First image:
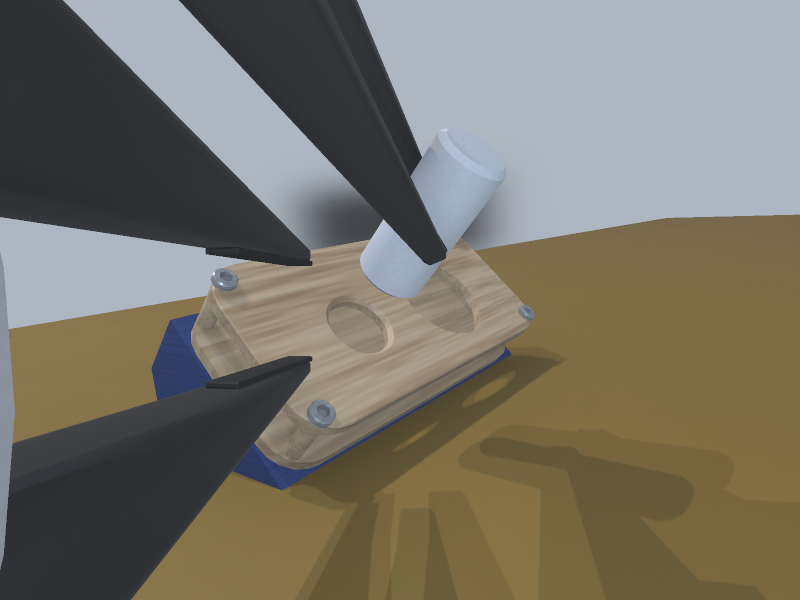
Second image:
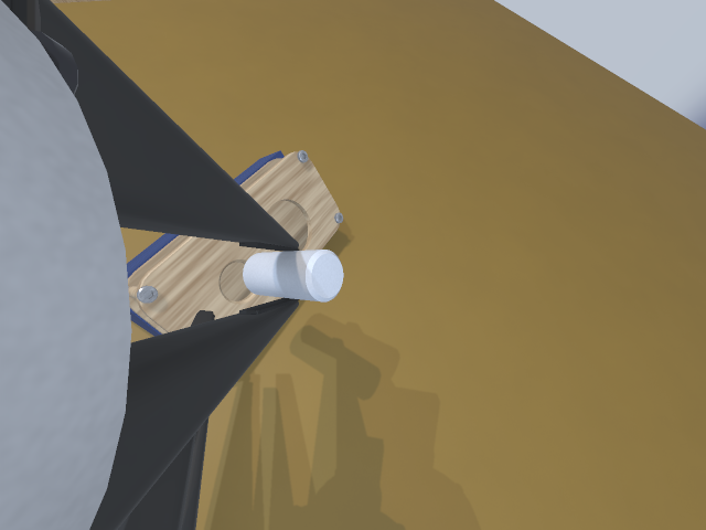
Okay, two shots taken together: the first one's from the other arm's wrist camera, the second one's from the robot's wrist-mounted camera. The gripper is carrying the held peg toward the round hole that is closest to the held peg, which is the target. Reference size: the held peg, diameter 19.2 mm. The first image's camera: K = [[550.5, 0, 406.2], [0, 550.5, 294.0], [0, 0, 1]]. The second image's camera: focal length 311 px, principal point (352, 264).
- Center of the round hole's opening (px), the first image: (360, 324)
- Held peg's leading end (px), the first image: (388, 276)
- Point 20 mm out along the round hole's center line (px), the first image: (393, 277)
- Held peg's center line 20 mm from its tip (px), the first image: (424, 223)
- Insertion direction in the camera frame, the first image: [-0.49, 0.66, 0.57]
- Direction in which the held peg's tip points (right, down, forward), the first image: [-0.49, 0.66, 0.56]
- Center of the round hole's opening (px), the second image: (240, 281)
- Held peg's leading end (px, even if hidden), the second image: (260, 273)
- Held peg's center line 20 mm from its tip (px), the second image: (287, 274)
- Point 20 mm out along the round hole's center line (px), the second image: (264, 283)
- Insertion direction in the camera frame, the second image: [-0.76, 0.00, 0.65]
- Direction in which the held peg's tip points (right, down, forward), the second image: [-0.76, 0.00, 0.65]
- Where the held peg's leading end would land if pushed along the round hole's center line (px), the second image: (241, 273)
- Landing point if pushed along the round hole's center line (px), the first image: (361, 314)
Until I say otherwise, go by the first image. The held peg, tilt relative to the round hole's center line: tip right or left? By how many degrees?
0 degrees
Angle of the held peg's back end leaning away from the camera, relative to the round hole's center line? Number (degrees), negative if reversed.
0
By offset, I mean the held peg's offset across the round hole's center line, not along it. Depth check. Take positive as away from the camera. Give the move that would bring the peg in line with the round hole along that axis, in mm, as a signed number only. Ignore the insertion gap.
-4
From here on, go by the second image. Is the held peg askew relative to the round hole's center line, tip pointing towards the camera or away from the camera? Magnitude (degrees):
0 degrees
